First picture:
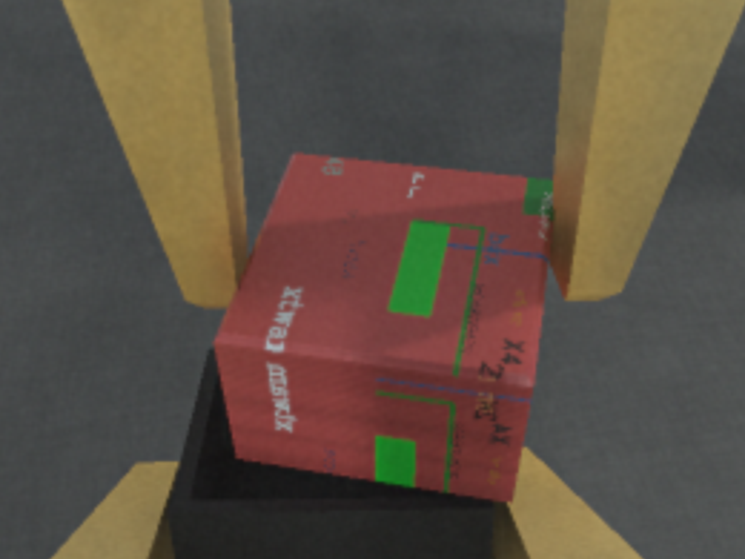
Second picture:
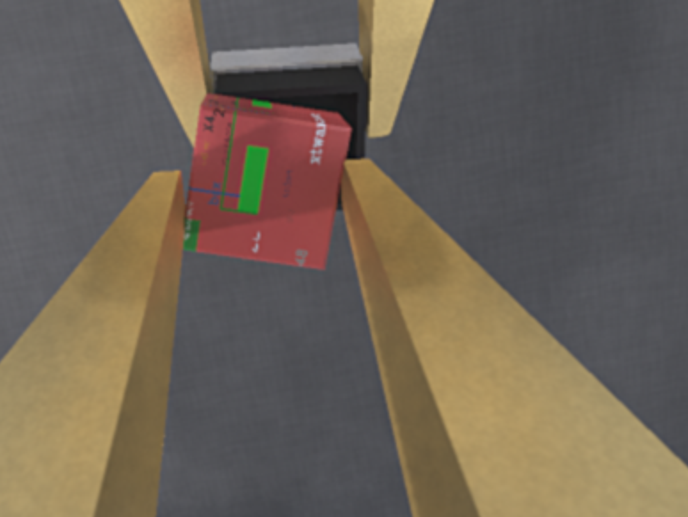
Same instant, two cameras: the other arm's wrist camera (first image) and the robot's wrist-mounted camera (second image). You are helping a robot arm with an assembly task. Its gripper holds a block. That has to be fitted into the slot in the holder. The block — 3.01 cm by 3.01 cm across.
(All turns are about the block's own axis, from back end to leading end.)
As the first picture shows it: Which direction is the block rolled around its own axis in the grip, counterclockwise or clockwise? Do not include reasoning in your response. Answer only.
clockwise
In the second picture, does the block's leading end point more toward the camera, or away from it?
away
